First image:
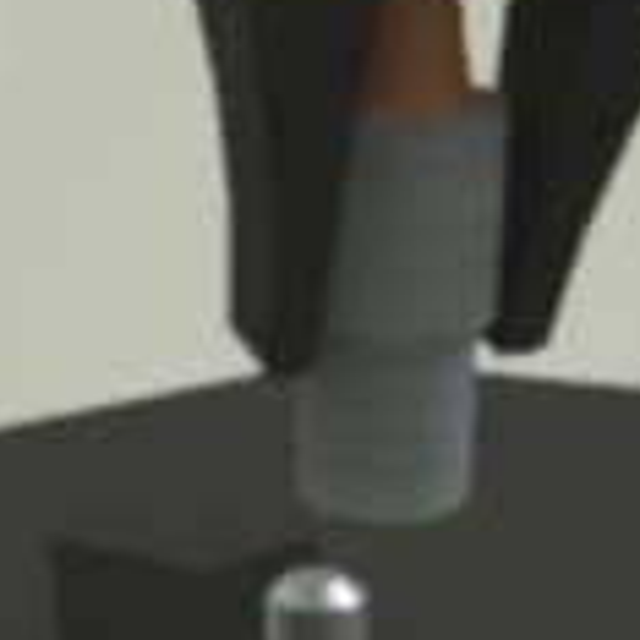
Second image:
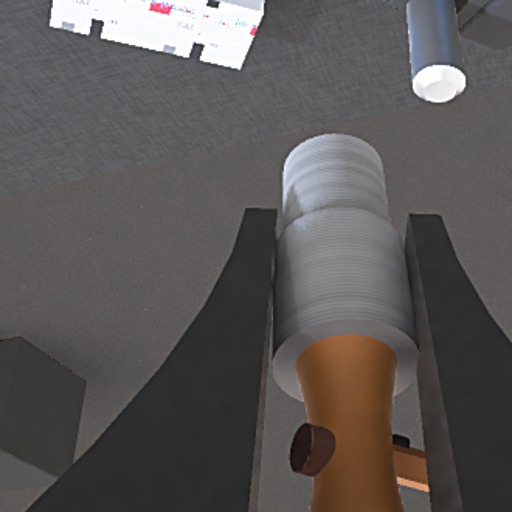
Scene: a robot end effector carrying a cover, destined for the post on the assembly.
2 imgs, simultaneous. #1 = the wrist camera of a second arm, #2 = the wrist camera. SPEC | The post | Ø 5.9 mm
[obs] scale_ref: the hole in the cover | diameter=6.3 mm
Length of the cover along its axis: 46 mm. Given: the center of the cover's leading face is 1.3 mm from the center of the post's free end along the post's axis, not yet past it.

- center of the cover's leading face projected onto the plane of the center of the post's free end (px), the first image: (381, 507)
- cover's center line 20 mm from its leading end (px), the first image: (394, 210)
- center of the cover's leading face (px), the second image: (333, 170)
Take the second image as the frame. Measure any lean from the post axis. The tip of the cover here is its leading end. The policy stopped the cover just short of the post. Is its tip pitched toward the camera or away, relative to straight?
Its tip is pitched away from the camera.
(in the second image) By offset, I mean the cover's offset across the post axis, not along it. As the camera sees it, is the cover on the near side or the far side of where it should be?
the far side
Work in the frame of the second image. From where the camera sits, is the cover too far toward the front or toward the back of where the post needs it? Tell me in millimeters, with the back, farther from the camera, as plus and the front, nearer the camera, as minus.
+11.9 mm
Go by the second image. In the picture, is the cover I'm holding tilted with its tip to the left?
Yes
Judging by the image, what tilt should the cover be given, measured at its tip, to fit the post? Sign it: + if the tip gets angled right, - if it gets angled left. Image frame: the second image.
4°
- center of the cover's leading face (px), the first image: (381, 489)
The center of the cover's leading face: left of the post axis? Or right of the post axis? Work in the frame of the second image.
left
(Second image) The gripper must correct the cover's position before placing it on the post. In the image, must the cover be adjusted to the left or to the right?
To the right
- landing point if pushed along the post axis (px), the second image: (333, 162)
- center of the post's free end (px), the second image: (439, 91)
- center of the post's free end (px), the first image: (316, 576)
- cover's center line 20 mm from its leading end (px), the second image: (342, 302)
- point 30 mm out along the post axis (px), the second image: (467, 350)
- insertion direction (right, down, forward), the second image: [0.01, -0.75, 0.66]
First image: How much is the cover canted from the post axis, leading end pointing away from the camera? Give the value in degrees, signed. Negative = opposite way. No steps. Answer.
+11
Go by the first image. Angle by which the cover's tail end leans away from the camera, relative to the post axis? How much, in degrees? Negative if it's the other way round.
-11
